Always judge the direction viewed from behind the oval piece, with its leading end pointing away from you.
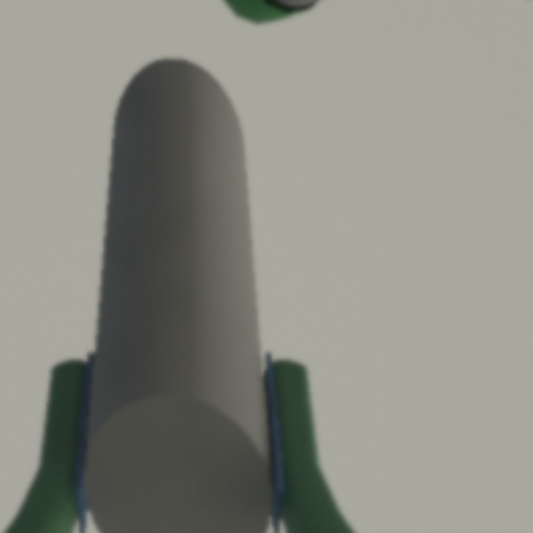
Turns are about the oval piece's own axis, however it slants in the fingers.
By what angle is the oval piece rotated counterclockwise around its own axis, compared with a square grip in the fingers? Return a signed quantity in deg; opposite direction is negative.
6.3
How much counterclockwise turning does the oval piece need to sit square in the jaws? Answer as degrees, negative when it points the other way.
-6.3
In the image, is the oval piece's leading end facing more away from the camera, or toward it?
away
